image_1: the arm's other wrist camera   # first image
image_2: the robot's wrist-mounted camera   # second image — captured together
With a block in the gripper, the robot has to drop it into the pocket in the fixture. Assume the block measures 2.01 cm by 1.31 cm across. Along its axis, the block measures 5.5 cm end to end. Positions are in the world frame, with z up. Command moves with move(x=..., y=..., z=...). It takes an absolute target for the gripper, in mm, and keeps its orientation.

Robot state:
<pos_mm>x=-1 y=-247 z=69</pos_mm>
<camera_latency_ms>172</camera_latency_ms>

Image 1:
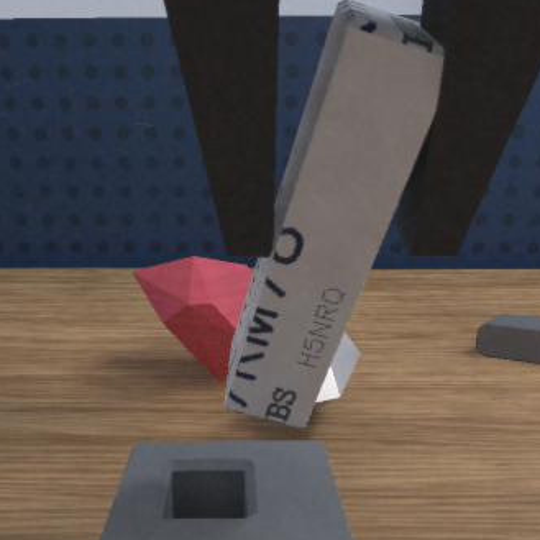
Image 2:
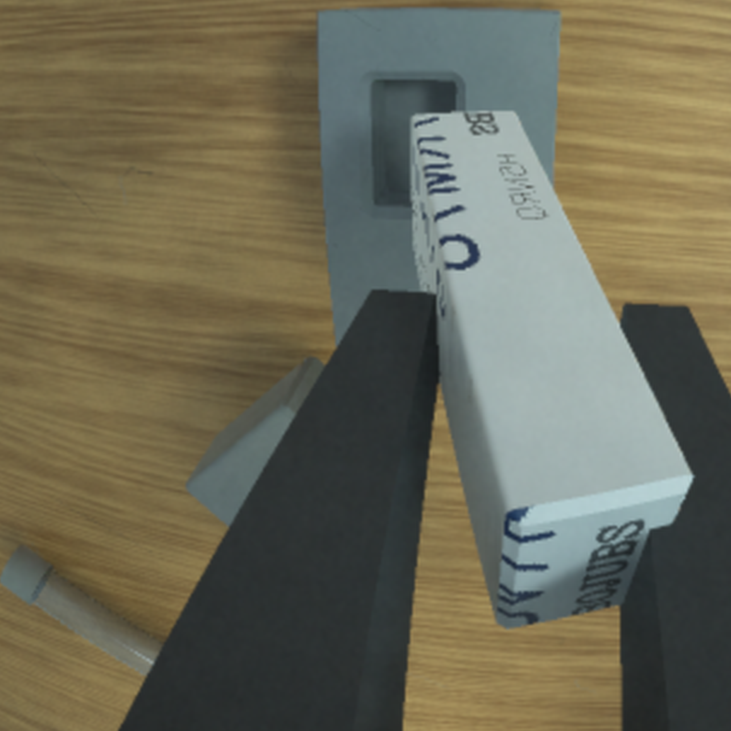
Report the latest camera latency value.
172 ms
